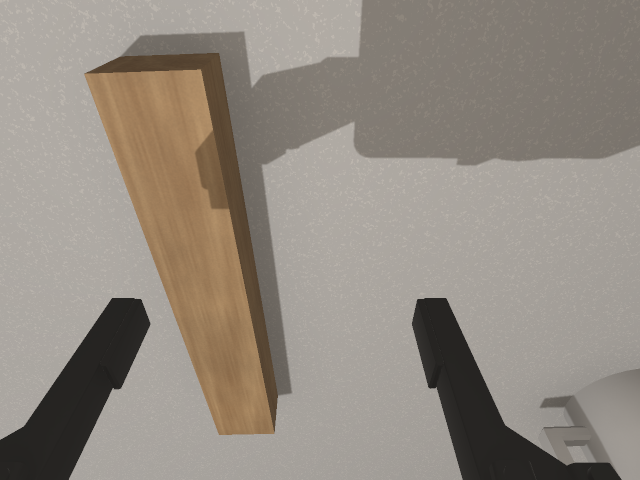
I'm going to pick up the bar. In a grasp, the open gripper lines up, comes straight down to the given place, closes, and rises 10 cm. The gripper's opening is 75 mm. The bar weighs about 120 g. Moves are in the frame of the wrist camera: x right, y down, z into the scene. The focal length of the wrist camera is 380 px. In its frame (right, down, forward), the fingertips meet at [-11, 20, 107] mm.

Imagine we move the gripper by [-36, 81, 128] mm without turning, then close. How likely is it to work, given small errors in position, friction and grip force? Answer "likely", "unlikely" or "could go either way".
likely
